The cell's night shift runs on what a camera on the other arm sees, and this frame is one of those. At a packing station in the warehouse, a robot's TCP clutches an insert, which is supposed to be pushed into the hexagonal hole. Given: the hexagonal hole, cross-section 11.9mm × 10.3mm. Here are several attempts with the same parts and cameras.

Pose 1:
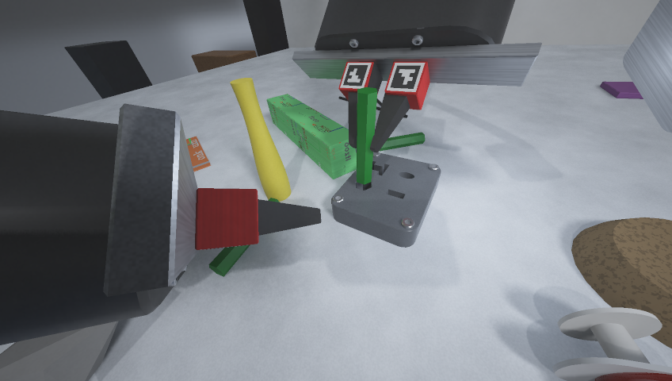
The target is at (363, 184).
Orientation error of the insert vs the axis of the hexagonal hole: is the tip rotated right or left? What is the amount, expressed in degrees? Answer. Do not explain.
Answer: 2° left
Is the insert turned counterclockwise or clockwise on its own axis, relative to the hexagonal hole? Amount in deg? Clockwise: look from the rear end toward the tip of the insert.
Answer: 1° clockwise
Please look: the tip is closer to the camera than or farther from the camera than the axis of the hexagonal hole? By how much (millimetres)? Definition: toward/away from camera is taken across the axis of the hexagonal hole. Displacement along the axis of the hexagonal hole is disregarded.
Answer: 2 mm closer
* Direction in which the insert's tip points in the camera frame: [0.05, 0.75, 0.66]

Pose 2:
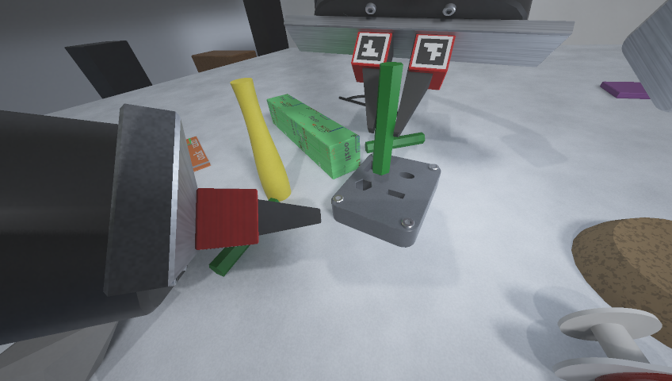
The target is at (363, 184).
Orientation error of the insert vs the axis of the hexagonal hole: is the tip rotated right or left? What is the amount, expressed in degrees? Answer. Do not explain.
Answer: 2° left
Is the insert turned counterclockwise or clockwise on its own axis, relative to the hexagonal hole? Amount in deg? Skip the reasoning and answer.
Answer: 2° clockwise
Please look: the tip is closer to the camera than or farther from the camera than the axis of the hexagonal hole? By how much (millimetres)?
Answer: 7 mm closer
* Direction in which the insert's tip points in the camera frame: [0.04, 0.78, 0.63]

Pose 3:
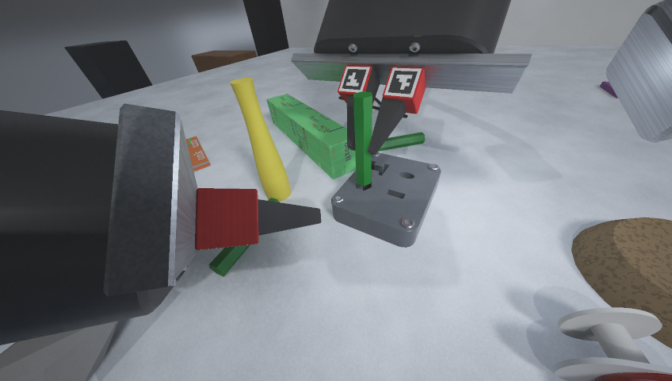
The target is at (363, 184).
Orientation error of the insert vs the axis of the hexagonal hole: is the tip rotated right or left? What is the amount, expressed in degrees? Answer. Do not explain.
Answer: 0°
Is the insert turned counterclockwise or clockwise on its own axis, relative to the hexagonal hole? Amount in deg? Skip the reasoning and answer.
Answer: 0°
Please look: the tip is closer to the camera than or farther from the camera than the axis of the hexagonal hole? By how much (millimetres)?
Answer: 0 mm
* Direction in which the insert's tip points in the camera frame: [0.09, 0.76, 0.64]

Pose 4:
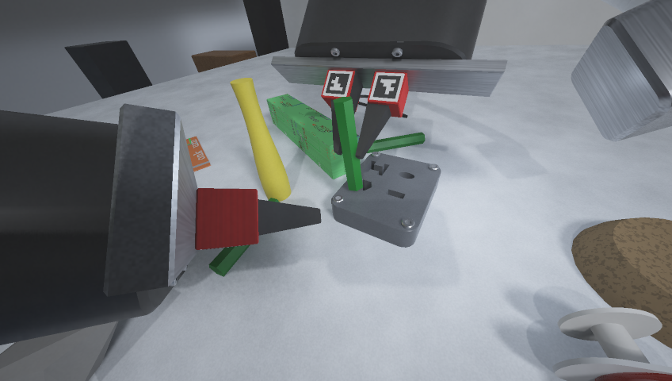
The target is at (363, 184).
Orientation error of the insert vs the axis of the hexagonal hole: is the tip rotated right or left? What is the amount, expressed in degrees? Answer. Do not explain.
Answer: 5° right
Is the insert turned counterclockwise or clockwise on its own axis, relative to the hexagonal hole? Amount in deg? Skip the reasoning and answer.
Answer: 5° counterclockwise
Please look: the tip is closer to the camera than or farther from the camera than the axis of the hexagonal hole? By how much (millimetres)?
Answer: 4 mm closer
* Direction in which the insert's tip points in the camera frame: [0.17, 0.79, 0.59]

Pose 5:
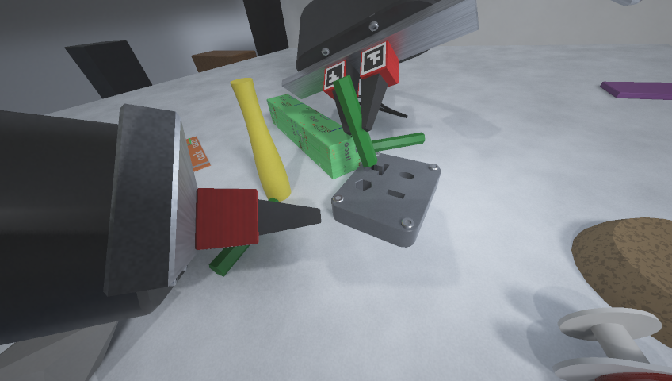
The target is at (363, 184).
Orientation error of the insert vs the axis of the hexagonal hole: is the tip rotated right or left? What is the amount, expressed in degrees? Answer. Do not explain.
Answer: 18° right
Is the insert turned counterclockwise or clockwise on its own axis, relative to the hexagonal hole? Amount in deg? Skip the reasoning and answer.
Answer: 13° clockwise
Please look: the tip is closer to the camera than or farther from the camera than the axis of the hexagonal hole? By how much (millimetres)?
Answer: 10 mm farther
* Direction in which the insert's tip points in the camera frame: [0.37, 0.81, 0.46]

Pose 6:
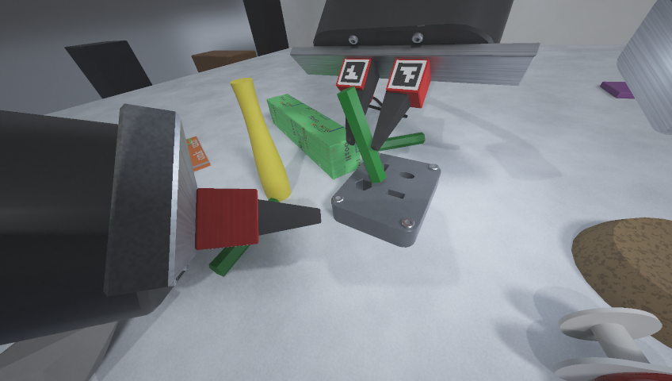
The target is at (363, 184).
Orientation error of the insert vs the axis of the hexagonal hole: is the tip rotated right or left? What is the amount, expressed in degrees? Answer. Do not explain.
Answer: 19° right
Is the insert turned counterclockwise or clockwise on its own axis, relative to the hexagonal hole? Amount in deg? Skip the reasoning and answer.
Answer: 8° counterclockwise
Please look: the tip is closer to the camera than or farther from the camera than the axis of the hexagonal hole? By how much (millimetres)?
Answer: 4 mm closer
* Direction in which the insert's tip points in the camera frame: [0.40, 0.78, 0.48]

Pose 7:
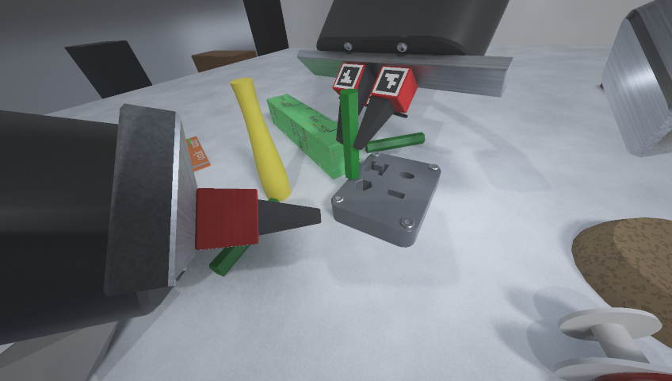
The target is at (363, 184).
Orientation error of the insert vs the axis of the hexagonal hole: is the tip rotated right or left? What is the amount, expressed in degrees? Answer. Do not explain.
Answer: 0°
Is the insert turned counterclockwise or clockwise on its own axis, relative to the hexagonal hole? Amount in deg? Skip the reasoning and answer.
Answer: 5° clockwise
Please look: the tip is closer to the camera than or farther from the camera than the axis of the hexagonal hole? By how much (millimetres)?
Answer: 7 mm farther
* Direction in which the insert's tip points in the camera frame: [0.08, 0.76, 0.64]

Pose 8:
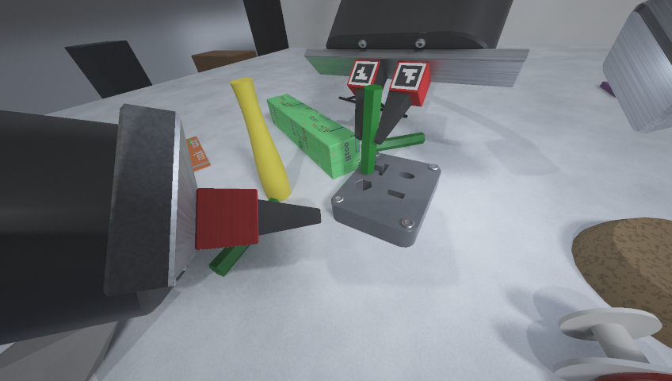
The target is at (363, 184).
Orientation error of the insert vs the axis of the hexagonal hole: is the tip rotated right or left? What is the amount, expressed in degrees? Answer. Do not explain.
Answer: 3° left
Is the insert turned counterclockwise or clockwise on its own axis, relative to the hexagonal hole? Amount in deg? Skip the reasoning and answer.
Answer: 2° clockwise
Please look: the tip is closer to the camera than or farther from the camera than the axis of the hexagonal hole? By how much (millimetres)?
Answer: 13 mm farther
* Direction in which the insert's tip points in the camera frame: [0.03, 0.75, 0.67]
